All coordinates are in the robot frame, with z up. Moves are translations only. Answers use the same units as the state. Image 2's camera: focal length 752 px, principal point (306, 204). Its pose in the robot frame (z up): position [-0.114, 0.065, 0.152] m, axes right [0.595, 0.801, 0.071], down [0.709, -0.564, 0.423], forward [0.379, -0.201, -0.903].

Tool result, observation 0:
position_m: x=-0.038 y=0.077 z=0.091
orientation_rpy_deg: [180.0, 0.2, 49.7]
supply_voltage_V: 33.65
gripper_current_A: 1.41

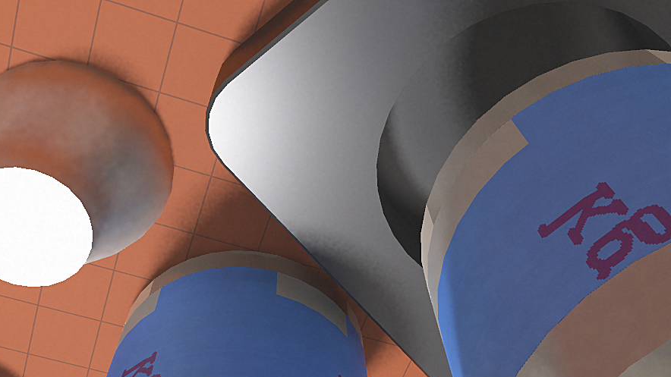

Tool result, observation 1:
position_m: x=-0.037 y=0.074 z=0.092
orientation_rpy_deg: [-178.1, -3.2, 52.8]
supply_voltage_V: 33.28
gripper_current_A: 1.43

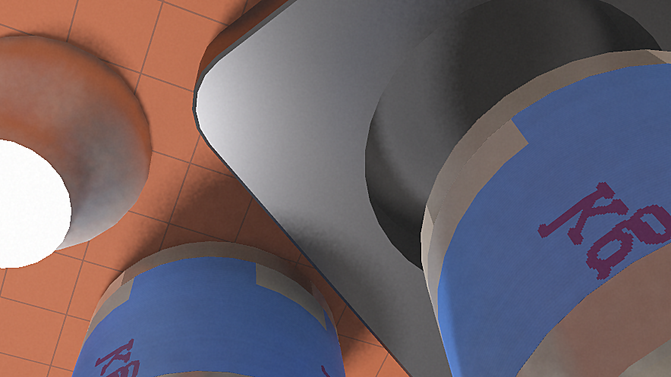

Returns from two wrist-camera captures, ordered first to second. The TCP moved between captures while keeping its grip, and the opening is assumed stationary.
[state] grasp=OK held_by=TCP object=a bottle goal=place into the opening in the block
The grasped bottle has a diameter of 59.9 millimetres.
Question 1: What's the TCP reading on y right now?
0.074
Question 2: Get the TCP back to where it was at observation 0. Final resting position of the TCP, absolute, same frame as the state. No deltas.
x=-0.038 y=0.077 z=0.091
